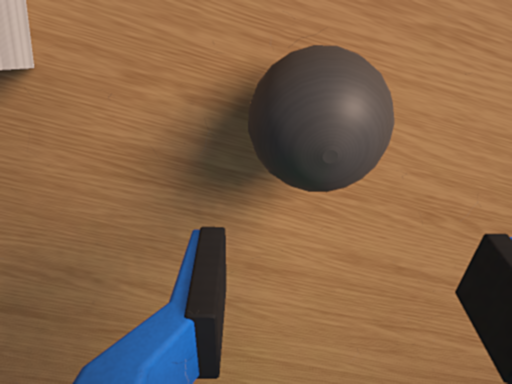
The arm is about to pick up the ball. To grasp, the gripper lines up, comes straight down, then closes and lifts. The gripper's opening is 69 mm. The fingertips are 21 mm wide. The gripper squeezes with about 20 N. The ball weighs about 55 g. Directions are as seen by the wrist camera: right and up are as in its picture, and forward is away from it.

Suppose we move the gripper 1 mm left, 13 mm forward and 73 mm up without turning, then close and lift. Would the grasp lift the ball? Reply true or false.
false

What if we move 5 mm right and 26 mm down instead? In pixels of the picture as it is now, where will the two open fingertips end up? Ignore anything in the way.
(242, 350) and (483, 354)

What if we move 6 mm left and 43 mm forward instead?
(219, 239) and (392, 243)
